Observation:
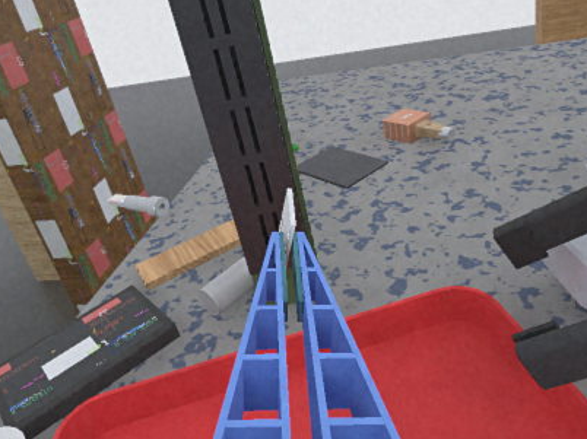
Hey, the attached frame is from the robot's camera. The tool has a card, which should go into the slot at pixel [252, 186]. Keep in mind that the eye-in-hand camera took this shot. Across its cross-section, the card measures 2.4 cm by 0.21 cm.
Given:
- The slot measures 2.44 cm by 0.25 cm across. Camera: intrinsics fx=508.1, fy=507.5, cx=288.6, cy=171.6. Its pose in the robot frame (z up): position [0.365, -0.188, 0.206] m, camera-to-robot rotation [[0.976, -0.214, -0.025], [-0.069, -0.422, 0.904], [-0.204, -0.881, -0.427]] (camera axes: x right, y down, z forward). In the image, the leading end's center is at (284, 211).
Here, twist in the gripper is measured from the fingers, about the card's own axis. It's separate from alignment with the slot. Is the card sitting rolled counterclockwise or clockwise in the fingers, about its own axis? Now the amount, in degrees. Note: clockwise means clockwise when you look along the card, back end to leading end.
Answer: Clockwise, 9 degrees
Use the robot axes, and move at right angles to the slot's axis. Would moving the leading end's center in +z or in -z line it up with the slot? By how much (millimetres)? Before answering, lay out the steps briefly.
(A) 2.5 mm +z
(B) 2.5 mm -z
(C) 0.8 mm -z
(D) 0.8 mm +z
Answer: Move right ≈ -16.0 mm, along [0.97, -0.04, -0.24]
Move away from the camera ≈ 1.4 mm, along [-0.24, 0.01, -0.97]
z: -16.0 × -0.24 + 1.4 × -0.97 = 2.5 mm
=> A
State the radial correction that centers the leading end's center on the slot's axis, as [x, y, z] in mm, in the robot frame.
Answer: [-15.8, 0.7, 2.5]
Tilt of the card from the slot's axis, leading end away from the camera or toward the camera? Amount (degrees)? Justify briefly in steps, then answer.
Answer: If it were straight, the card would be seen about 30° from end-on
It's seen about 30° from end-on
Its back end leans 30 - 30 = 0°
=> 0 degrees
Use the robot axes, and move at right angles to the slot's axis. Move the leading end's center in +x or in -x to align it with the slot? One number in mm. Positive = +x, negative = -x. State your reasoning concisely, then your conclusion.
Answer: Move right ≈ -16.0 mm, along [0.97, -0.04, -0.24]
Move away from the camera ≈ 1.4 mm, along [-0.24, 0.01, -0.97]
x: -16.0 × 0.97 + 1.4 × -0.24 = -15.9 mm
=> -15.9
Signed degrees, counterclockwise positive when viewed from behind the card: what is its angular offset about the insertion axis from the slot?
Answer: -22
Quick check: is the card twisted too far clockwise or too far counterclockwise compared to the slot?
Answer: clockwise
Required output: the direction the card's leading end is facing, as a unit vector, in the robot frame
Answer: [0.03, 1.00, 0.00]
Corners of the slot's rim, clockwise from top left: (244, 165), (249, 164), (260, 206), (255, 207)
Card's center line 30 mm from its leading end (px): (287, 247)
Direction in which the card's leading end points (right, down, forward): [-0.04, -0.42, 0.91]
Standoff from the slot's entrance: 27.2 mm
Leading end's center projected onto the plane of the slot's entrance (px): (283, 184)
